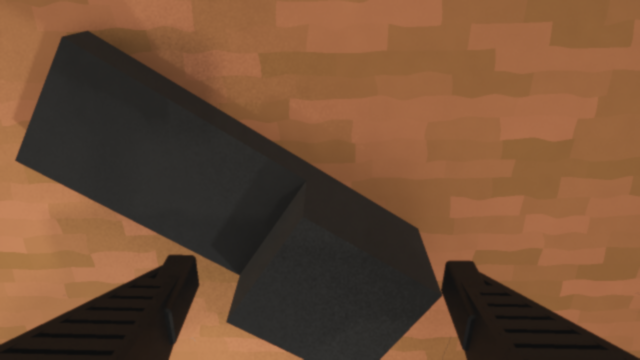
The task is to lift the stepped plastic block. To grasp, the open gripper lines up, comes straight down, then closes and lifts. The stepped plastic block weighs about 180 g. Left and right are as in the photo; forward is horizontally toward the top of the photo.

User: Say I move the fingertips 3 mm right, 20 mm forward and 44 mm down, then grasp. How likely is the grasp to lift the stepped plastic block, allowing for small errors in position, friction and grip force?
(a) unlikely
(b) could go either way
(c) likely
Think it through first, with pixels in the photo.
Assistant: Open fingertips: (233, 143) and (425, 147)
Their height above the table: 20 mm
Way in: clear.
Between the pads: nothing. They close 4 mm short of it.
Answer: a
